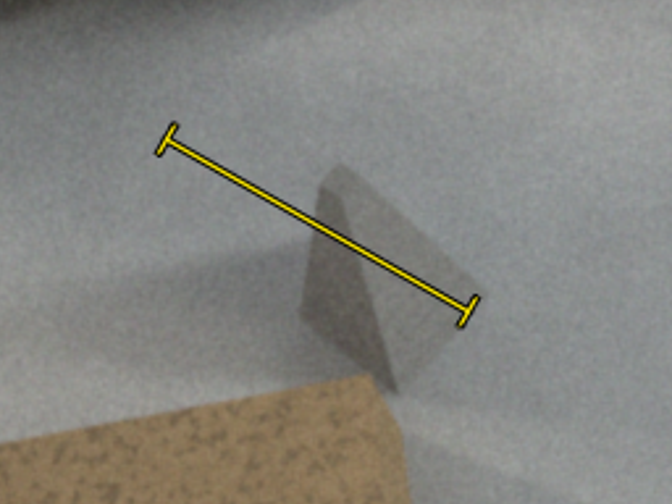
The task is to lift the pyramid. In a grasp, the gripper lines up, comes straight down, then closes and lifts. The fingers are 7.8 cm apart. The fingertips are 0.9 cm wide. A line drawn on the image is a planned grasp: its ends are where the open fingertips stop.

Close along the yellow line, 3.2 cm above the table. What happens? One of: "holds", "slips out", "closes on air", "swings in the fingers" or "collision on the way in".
holds
